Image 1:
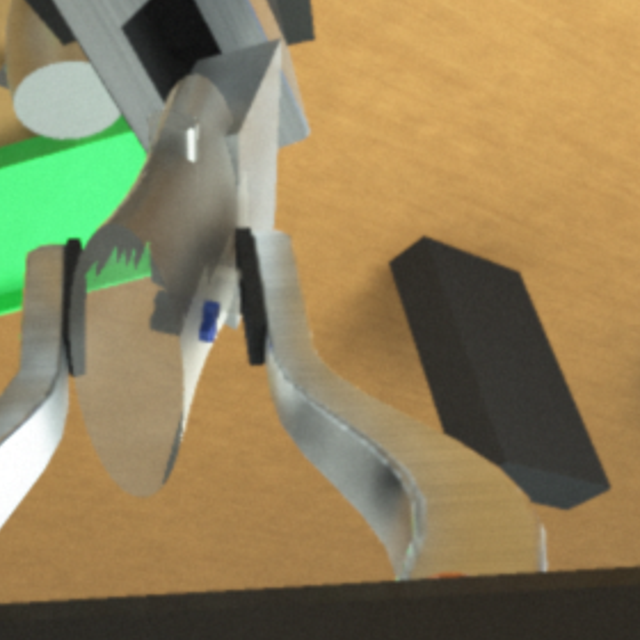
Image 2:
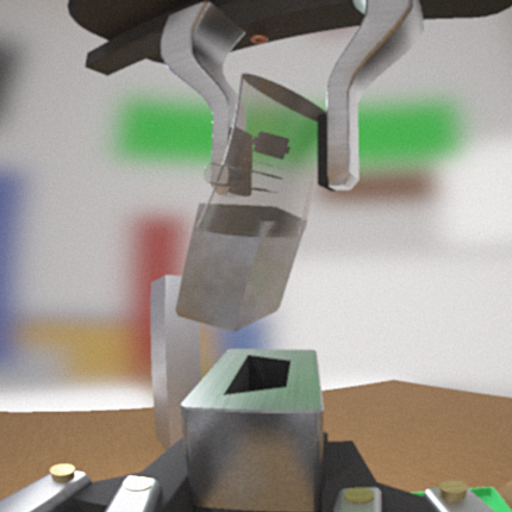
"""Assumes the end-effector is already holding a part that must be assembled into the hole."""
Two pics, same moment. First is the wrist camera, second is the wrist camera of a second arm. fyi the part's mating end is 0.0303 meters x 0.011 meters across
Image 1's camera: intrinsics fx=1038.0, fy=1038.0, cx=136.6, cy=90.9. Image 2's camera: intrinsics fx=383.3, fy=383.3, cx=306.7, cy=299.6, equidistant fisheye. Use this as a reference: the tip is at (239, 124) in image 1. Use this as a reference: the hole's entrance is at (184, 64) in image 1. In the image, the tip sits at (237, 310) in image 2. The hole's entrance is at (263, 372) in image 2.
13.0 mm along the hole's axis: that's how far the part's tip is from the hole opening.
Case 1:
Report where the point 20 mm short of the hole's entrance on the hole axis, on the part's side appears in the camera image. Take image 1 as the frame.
(196, 158)
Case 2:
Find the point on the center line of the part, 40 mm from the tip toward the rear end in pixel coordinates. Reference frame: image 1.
(144, 336)
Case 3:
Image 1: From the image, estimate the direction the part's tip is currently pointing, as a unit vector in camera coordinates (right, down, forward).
[0.33, -0.53, 0.78]
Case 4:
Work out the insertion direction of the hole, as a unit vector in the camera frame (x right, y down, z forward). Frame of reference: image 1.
[-0.04, -0.63, 0.78]
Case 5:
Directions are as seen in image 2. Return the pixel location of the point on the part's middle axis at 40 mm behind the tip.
(290, 130)
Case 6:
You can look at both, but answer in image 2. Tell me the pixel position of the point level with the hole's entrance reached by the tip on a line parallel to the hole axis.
(239, 367)
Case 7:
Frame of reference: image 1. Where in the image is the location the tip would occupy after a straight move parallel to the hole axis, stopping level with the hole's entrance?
(229, 65)
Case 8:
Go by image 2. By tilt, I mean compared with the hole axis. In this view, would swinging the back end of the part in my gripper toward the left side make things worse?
No
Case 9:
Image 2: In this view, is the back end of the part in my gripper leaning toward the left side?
No
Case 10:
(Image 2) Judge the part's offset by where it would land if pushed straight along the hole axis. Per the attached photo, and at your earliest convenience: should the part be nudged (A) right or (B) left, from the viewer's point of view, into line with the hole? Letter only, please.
A
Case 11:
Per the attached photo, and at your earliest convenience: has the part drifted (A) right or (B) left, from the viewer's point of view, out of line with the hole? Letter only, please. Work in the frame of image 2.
B
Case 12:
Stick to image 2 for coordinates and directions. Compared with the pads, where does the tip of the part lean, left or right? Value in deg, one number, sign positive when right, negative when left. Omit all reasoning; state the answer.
-21
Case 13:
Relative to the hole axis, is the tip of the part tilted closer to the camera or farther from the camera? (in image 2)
Farther
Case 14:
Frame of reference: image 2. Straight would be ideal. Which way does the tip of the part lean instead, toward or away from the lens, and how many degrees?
Away from the lens, 16°
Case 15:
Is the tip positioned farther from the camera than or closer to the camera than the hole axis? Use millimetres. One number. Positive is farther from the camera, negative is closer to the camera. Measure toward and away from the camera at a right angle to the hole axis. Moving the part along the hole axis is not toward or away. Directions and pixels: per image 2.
3.9
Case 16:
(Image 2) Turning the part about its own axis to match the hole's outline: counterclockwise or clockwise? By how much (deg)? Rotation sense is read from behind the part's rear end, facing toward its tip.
Counterclockwise, 21°
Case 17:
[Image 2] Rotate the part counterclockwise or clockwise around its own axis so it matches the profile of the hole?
Counterclockwise
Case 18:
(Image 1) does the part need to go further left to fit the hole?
yes
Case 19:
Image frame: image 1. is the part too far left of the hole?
no
